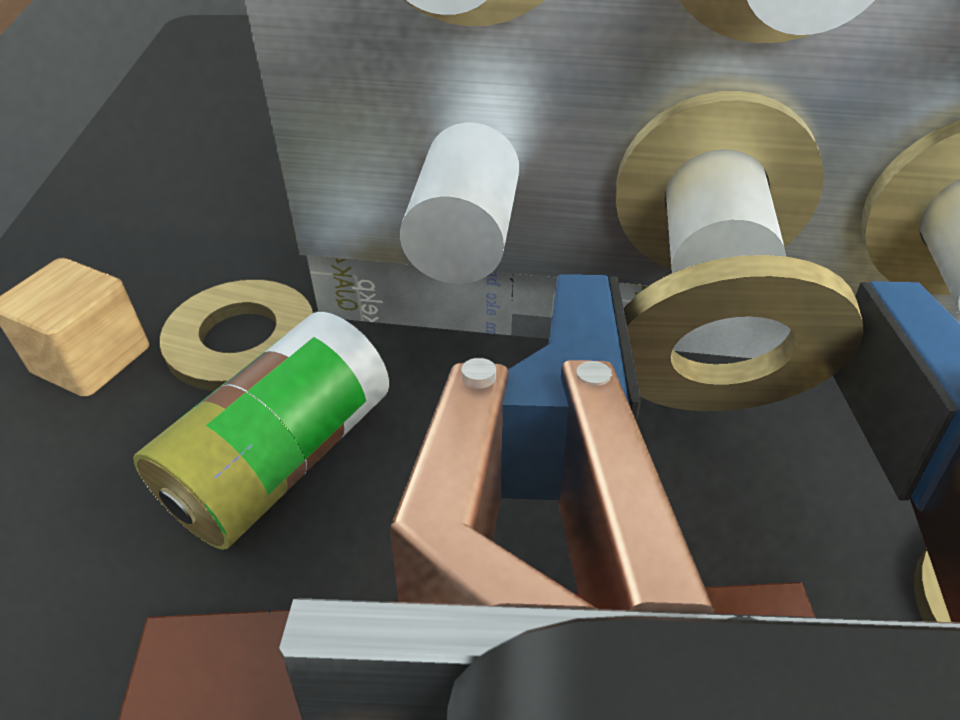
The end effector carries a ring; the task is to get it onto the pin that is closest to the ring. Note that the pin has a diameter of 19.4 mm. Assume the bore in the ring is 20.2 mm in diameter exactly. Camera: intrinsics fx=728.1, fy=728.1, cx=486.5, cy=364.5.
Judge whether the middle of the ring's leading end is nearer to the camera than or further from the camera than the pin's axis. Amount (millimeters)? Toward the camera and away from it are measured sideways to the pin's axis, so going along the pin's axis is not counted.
4 mm further
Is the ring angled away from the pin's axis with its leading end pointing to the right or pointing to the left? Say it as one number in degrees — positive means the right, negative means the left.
-1
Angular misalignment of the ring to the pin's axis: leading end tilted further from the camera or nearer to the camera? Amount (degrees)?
13° nearer
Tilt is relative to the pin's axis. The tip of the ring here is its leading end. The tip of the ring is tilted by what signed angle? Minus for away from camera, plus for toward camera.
+13°
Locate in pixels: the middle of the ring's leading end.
(729, 331)
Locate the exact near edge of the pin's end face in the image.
(721, 221)
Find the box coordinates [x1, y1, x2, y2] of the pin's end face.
[671, 219, 785, 307]
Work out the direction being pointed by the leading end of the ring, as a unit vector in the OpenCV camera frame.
[0.04, -0.84, 0.54]
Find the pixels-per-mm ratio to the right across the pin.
5.9
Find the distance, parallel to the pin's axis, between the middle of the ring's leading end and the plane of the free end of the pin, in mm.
13 mm
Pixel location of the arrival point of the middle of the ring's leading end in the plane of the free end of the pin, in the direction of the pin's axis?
(722, 284)
